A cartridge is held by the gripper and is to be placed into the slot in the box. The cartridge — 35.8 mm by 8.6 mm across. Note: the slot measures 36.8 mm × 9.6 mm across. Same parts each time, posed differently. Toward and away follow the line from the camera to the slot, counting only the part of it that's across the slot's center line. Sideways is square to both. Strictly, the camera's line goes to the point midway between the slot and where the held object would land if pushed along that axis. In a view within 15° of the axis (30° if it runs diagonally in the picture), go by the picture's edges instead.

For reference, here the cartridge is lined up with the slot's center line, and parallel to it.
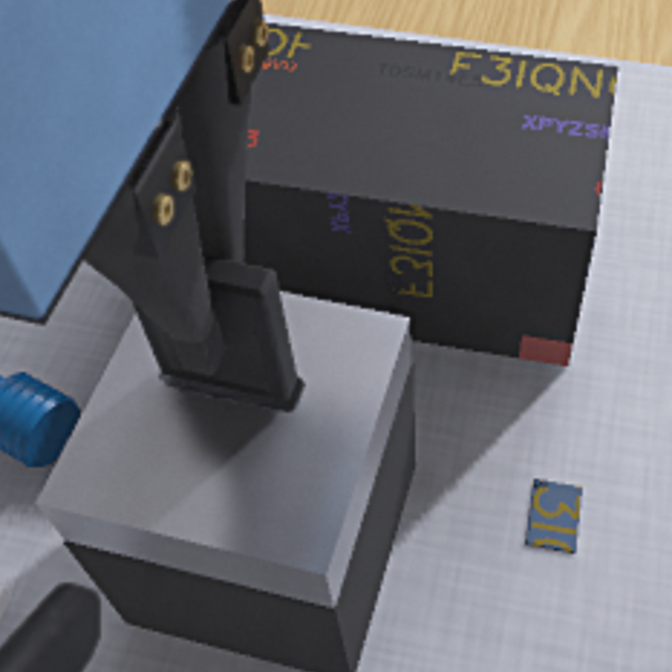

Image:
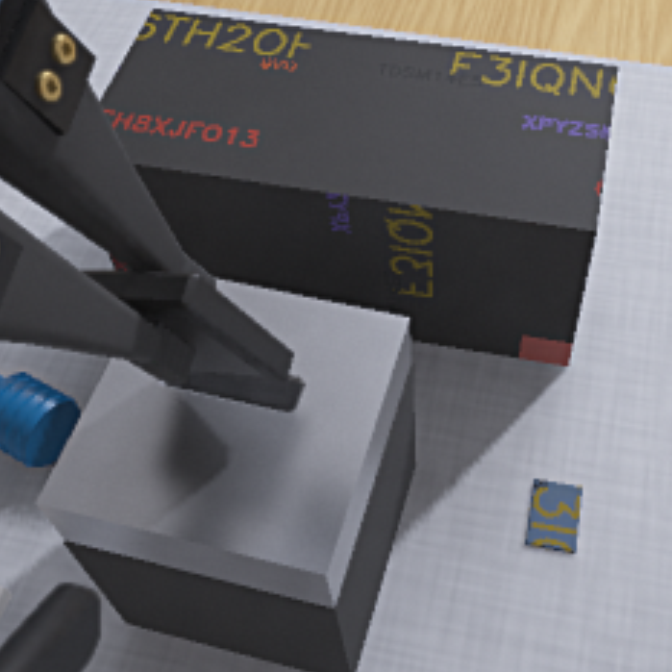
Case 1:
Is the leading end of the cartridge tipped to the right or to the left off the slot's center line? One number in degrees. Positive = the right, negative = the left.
22
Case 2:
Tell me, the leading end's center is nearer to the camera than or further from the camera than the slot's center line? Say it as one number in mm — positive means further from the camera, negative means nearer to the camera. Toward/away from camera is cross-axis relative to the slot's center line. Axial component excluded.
-1.2
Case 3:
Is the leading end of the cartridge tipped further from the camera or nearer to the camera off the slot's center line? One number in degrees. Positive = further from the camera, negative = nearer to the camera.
2
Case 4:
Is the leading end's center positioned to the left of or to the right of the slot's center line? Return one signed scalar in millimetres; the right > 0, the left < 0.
1.9
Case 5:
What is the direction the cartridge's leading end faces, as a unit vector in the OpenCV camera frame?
[0.36, 0.40, 0.84]

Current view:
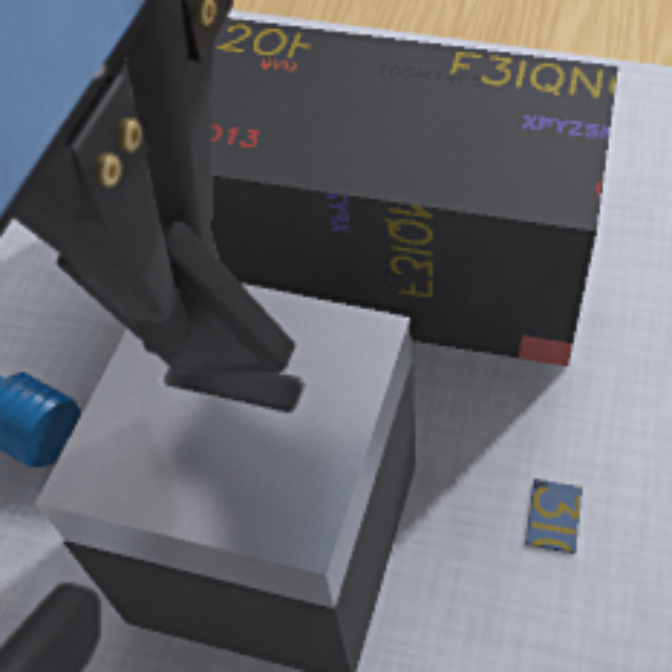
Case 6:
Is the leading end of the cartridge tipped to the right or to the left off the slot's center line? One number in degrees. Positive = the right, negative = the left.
22
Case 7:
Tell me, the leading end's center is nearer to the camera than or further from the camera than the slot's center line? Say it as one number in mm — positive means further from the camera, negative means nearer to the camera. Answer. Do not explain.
-7.0
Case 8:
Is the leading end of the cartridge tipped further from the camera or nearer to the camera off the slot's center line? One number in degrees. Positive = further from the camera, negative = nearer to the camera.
-15
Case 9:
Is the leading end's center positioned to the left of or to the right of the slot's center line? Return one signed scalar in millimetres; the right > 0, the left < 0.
3.0
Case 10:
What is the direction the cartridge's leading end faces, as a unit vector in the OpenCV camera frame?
[0.45, 0.59, 0.67]

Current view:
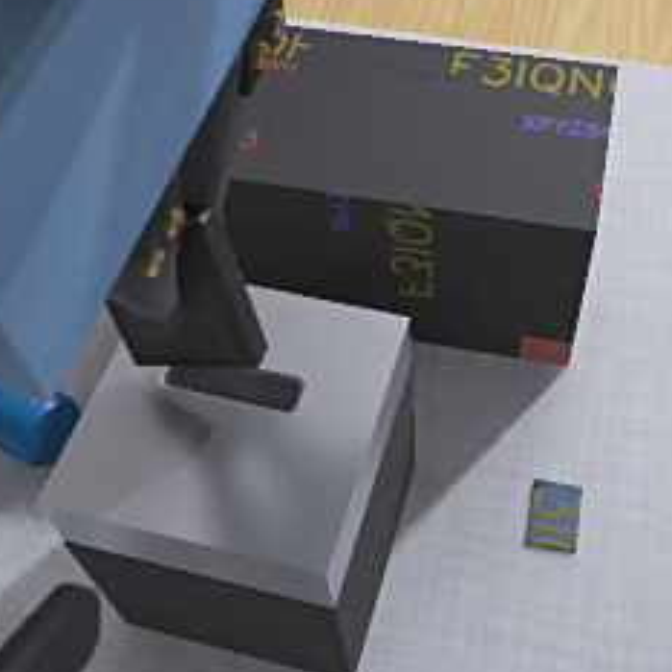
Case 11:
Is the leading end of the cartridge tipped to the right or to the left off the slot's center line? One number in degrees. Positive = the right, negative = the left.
4
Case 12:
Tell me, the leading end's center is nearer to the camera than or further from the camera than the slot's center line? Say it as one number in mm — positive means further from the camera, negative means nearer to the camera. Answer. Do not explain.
3.3
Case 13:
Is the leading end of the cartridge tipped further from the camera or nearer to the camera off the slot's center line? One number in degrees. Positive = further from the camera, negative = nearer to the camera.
-17
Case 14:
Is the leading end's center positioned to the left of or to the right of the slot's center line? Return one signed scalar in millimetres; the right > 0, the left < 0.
-5.1
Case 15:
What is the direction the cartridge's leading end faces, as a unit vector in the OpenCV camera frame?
[0.18, 0.75, 0.63]

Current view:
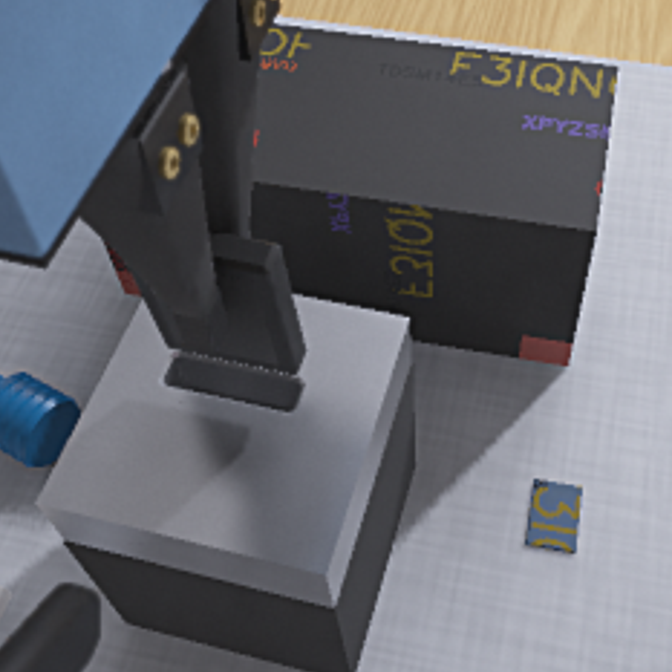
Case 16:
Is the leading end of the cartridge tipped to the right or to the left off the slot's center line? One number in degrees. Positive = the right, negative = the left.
2
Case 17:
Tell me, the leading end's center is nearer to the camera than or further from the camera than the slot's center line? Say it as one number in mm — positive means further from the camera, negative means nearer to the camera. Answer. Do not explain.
0.8
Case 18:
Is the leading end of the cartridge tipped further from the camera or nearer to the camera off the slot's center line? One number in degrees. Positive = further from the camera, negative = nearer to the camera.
3
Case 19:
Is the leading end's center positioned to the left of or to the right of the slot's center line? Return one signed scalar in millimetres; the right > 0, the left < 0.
3.8
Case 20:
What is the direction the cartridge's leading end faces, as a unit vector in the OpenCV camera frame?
[0.03, 0.53, 0.85]

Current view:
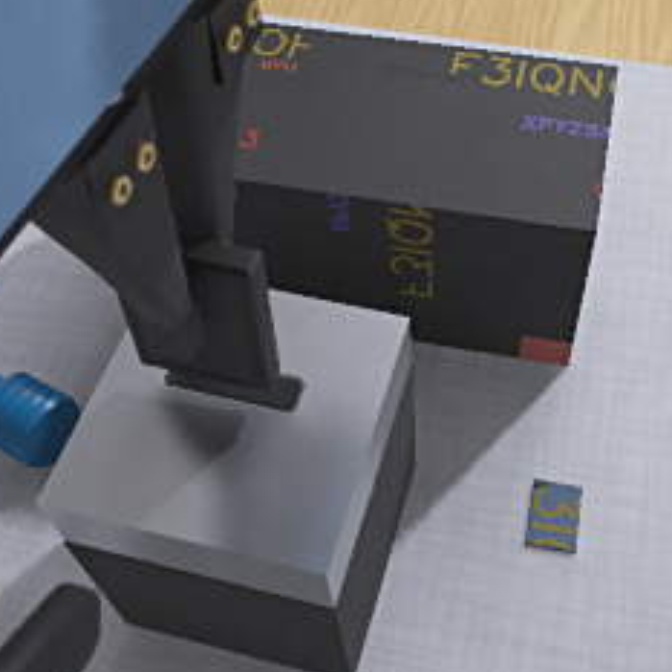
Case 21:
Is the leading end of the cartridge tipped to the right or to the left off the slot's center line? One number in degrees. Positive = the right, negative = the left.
-3
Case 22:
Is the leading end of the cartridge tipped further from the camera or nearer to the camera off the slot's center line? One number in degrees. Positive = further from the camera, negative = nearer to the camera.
-2
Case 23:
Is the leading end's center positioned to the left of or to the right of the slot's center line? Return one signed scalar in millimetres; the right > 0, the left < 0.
-3.9
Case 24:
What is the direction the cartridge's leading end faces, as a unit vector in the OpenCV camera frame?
[-0.02, 0.62, 0.79]

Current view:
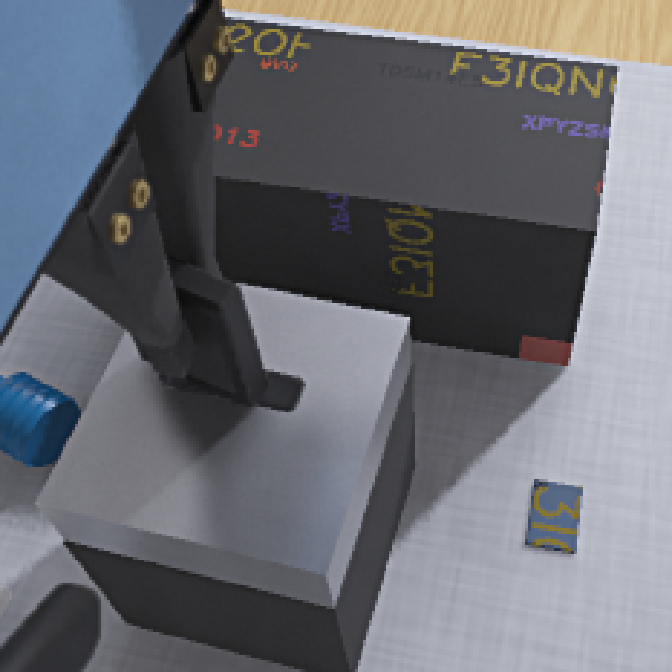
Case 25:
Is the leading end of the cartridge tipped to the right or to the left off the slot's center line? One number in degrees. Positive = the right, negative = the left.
1
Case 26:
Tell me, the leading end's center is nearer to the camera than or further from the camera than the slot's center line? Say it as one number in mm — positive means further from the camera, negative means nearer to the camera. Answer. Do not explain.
4.9
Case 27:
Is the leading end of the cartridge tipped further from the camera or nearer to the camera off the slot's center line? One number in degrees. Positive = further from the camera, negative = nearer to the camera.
2
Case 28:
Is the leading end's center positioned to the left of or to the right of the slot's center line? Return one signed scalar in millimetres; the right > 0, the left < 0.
-5.7
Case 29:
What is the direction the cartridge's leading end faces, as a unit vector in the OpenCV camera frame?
[0.02, 0.55, 0.83]

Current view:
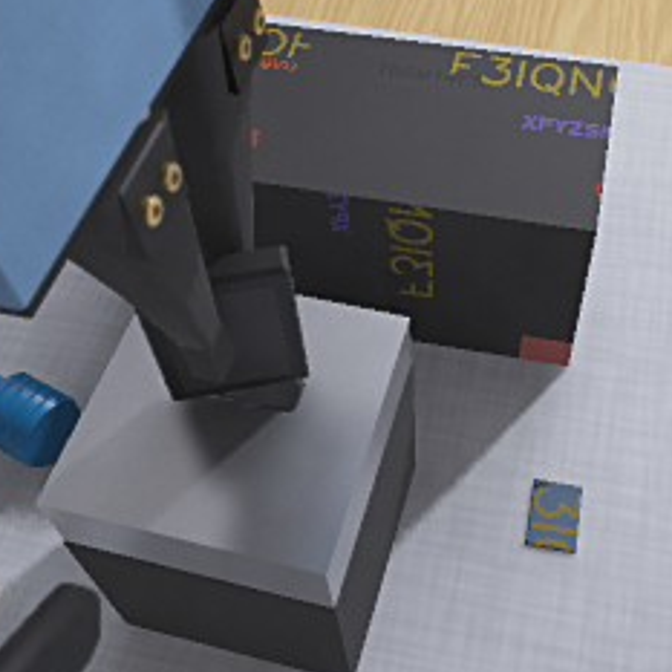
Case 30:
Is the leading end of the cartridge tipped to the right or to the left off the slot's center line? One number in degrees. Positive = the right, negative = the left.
0
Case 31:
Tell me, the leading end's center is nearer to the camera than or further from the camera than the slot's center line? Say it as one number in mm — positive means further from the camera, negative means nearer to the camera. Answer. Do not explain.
-2.1
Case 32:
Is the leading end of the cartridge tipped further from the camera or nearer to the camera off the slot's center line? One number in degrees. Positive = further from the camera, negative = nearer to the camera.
0
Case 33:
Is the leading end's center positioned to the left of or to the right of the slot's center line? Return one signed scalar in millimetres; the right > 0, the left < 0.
2.5
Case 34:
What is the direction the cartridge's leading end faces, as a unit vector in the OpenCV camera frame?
[0.01, 0.58, 0.81]
